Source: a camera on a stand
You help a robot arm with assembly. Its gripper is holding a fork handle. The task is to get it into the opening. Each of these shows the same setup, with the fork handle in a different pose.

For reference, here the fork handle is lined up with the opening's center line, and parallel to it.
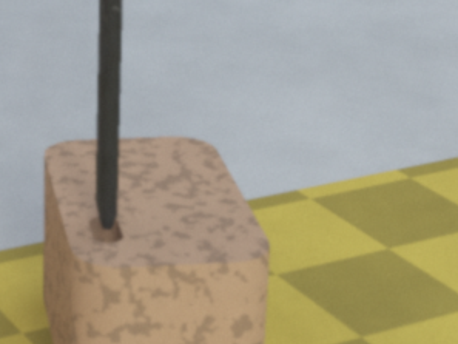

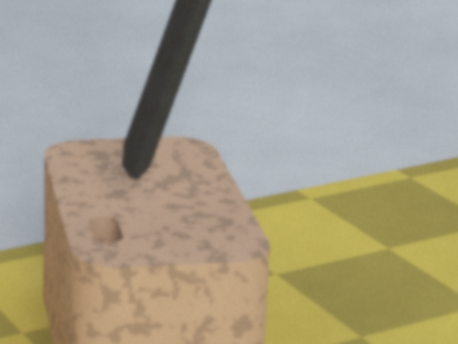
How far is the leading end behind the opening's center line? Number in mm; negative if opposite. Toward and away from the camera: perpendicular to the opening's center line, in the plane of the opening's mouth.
5
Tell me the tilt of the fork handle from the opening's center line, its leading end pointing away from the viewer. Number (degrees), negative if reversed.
2
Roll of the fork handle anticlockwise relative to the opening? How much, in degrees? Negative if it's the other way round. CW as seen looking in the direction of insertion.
12
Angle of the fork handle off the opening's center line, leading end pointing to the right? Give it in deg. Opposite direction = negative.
-17
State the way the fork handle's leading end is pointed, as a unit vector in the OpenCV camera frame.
[-0.30, 0.89, 0.33]

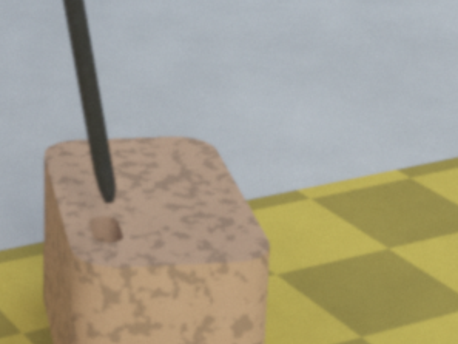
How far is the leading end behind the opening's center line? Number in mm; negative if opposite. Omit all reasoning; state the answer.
-1
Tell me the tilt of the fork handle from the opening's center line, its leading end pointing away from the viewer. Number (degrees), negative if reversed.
9
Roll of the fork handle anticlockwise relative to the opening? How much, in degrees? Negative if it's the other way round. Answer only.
0
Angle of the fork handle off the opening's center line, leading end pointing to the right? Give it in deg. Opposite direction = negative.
10
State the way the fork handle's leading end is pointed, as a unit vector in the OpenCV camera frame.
[0.16, 0.88, 0.44]

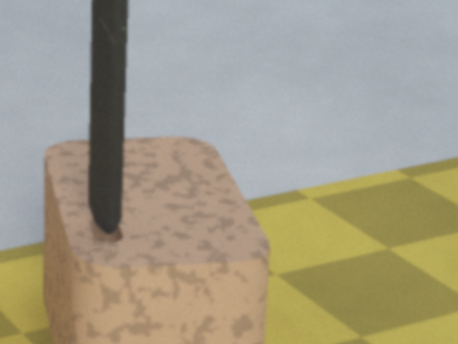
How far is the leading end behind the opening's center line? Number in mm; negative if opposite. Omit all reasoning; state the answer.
0
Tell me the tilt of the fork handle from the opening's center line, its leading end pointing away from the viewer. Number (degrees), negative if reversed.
9
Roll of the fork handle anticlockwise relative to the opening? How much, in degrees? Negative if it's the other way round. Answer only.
22
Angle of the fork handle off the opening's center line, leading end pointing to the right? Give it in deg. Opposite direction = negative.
0
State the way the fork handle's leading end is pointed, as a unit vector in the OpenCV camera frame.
[-0.01, 0.89, 0.45]

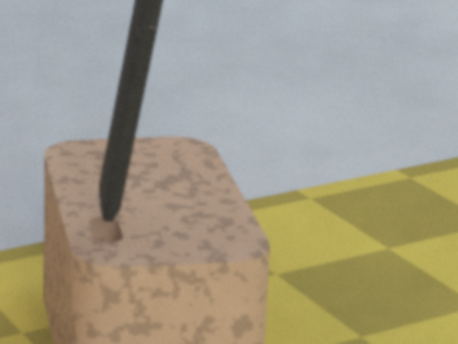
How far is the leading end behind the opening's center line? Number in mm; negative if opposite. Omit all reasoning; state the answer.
0
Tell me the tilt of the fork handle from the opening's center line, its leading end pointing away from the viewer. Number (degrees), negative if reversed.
12
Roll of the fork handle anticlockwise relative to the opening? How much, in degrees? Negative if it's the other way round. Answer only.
1
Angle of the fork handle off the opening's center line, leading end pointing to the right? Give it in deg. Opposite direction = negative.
-8
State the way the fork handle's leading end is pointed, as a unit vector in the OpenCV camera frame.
[-0.14, 0.85, 0.50]

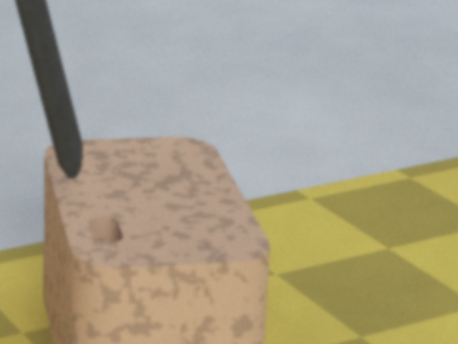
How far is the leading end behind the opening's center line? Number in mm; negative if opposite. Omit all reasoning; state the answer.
-6
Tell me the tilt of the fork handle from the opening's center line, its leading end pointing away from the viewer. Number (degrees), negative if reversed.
4
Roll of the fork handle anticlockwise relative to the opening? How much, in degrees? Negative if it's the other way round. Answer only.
-21
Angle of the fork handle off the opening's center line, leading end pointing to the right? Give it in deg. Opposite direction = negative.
14
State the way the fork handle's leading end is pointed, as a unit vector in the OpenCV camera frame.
[0.23, 0.91, 0.36]

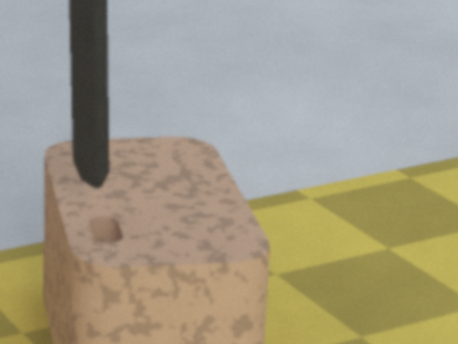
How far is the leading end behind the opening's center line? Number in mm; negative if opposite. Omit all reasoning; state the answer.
3
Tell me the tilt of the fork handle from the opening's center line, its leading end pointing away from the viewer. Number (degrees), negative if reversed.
6
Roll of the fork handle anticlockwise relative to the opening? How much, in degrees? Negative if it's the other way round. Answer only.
29
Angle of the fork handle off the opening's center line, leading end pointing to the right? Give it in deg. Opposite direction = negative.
2
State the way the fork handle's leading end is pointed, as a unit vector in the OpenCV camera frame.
[0.02, 0.92, 0.40]

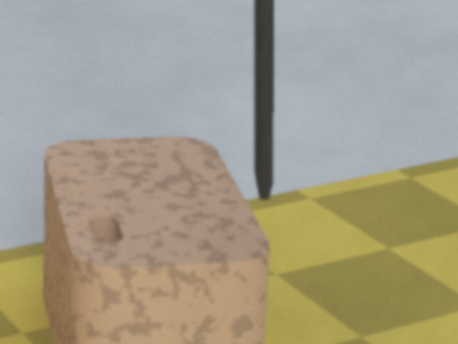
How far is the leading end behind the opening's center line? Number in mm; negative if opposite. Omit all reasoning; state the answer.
8
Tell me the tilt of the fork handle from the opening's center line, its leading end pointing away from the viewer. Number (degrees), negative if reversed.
-2
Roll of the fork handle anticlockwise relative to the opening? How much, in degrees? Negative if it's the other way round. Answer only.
-10
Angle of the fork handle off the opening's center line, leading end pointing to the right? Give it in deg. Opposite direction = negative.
3
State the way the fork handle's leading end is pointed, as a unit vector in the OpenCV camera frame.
[0.03, 0.96, 0.27]
